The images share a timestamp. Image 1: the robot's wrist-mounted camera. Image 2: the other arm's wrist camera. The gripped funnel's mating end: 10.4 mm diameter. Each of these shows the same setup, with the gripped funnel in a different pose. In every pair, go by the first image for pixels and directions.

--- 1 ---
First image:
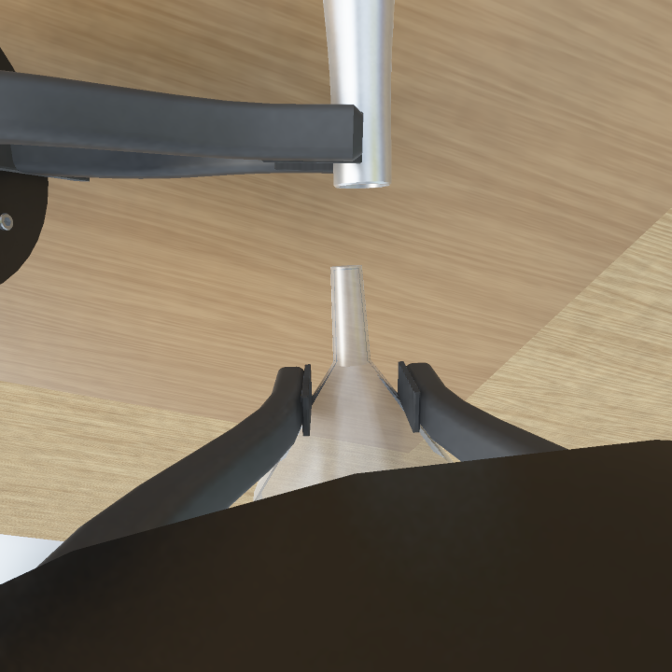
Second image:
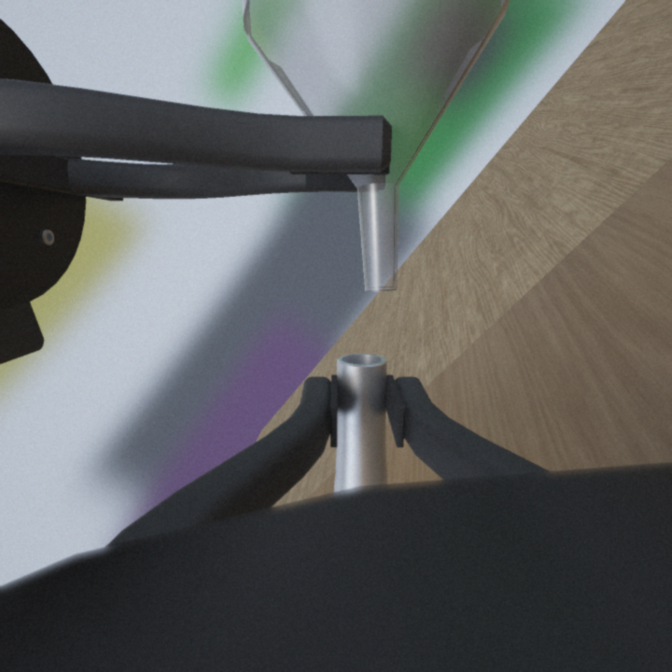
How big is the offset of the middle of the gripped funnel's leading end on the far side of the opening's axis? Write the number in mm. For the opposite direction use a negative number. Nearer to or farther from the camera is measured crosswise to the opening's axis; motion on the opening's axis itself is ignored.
5
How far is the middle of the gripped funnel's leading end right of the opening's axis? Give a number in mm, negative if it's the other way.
-5
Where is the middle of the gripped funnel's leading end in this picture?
(346, 266)
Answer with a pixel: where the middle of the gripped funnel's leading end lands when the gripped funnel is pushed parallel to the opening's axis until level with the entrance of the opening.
(343, 188)
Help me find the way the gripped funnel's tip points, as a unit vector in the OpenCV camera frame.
[-0.07, -0.98, -0.19]

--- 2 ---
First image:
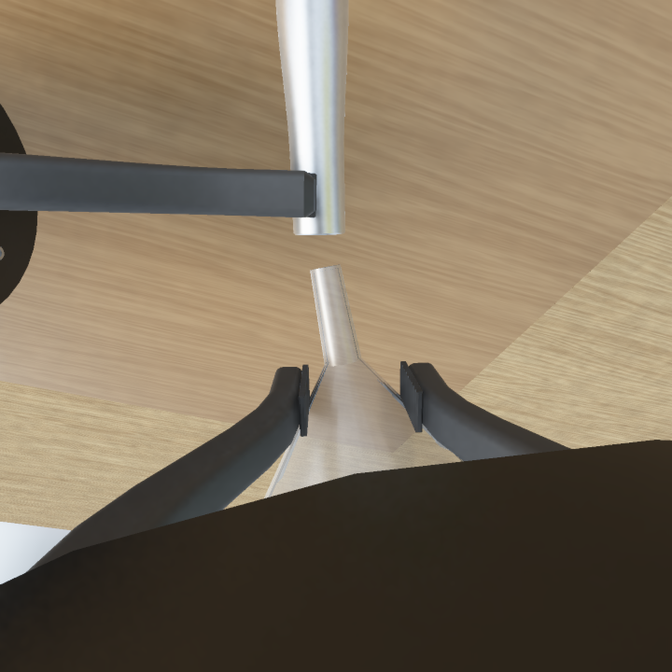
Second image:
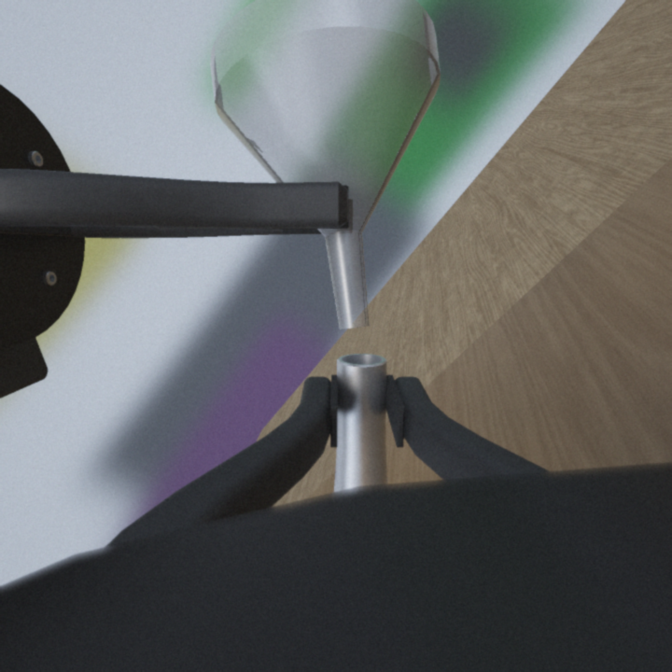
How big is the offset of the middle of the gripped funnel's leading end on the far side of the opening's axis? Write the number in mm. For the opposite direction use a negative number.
-2
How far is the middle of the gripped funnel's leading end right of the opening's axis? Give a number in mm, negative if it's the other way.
1
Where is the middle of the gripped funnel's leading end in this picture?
(325, 267)
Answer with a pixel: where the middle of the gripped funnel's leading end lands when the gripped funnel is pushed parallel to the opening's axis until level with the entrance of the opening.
(324, 234)
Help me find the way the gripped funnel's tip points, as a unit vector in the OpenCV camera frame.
[-0.19, -0.97, -0.13]

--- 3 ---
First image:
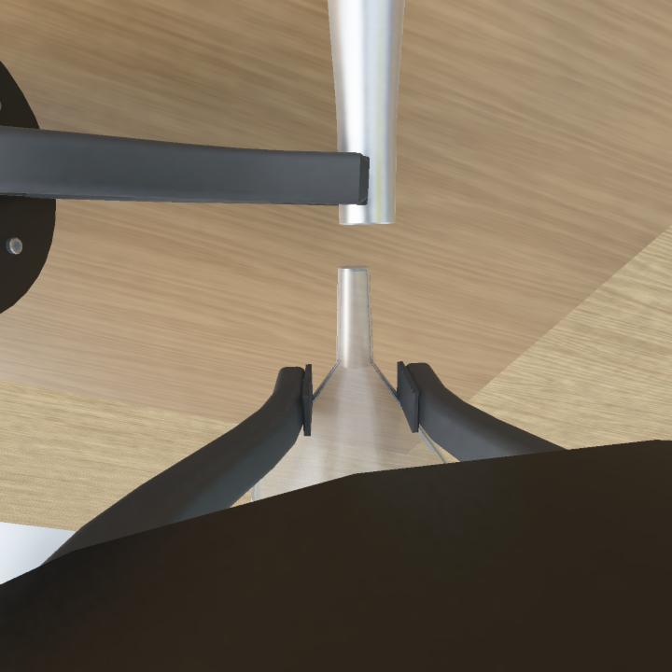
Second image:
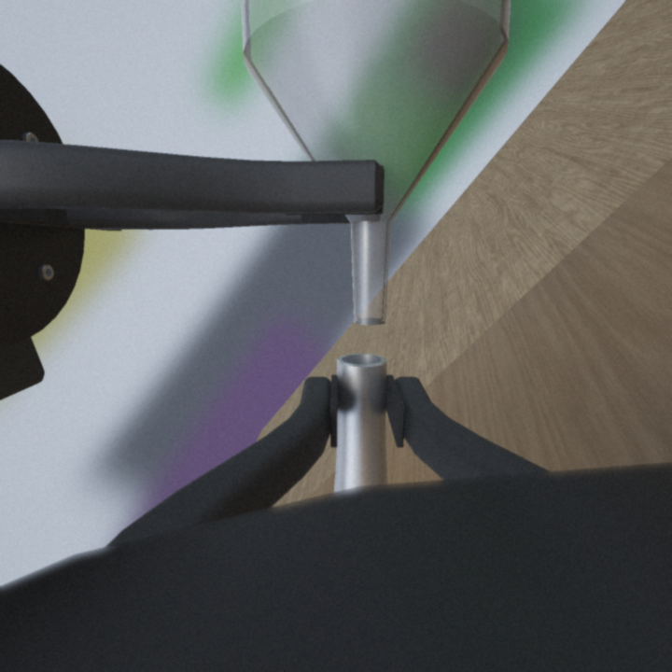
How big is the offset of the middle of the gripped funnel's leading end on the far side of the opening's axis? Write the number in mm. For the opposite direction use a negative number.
2
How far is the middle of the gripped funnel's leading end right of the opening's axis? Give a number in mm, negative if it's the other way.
-3
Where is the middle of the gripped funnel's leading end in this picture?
(353, 267)
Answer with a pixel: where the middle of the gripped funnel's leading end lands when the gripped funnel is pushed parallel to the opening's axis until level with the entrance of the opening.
(353, 224)
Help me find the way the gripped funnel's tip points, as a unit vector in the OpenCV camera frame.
[-0.02, -0.97, -0.25]

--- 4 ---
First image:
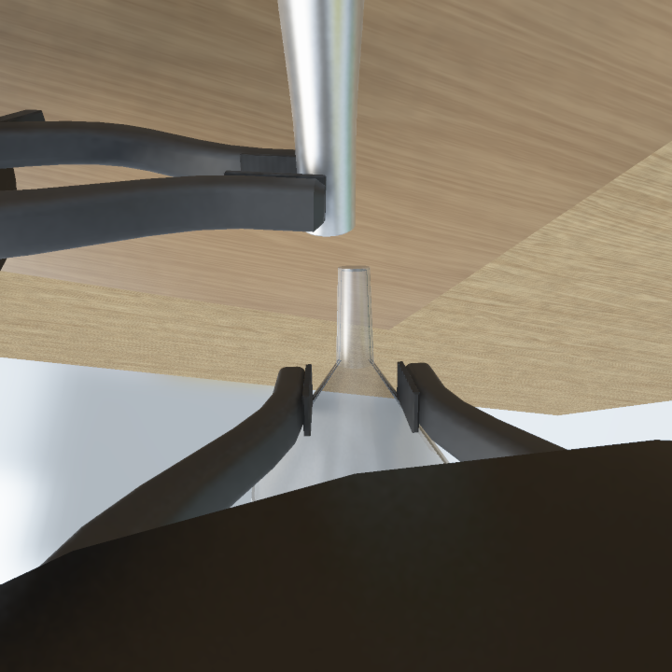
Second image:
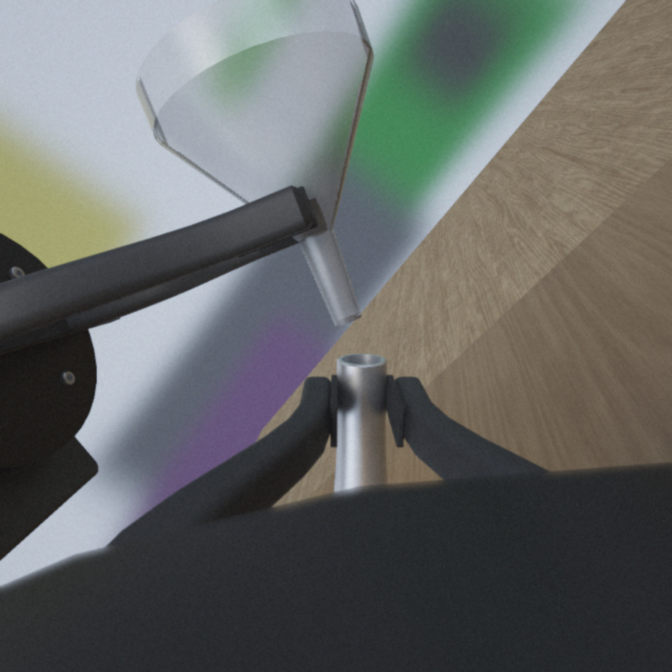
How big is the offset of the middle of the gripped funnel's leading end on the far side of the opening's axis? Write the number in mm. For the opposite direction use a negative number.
-4
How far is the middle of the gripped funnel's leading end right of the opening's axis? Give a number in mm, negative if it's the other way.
6
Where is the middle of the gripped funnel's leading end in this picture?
(353, 267)
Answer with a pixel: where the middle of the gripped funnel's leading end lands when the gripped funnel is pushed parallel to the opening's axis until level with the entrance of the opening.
(354, 231)
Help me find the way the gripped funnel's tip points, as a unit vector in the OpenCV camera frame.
[-0.02, -0.97, -0.25]

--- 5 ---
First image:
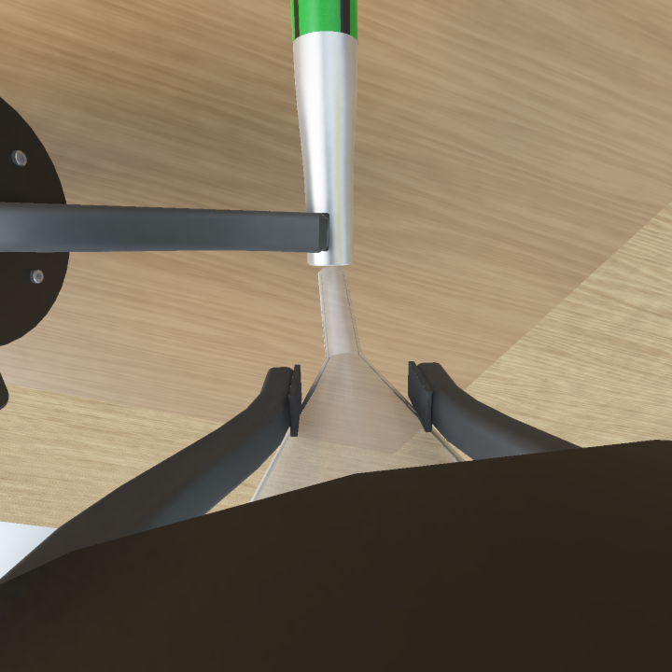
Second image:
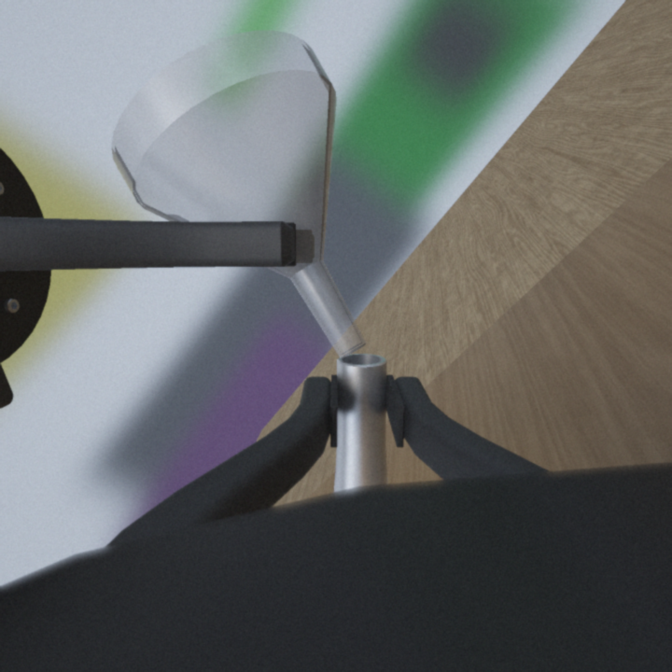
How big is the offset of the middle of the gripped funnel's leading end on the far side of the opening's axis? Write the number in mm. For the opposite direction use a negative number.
-2
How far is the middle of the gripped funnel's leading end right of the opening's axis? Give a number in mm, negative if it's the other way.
0
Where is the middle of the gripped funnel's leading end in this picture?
(331, 272)
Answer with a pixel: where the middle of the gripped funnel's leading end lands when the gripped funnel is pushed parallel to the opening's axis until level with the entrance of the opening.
(331, 264)
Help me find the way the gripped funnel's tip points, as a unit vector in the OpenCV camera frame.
[-0.13, -0.95, 0.27]

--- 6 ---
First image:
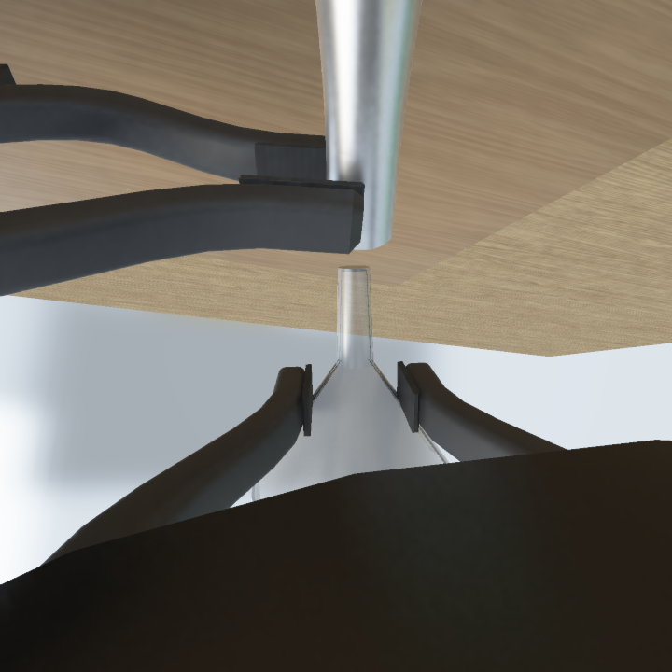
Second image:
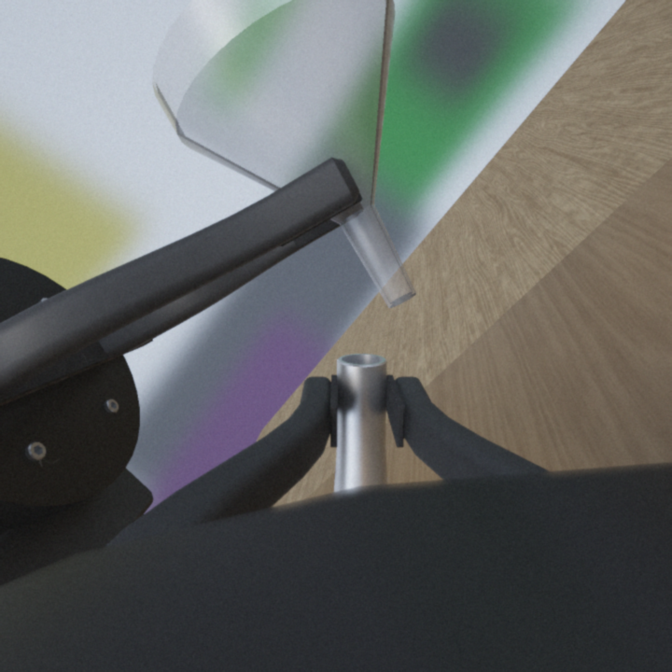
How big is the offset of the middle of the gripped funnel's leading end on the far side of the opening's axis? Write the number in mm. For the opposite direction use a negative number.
11
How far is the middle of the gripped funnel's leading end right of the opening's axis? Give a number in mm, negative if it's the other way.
-1
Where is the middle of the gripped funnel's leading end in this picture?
(353, 267)
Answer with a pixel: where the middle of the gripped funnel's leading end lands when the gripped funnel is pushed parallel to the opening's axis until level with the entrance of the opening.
(355, 209)
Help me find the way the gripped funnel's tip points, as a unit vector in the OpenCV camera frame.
[-0.02, -0.97, -0.25]
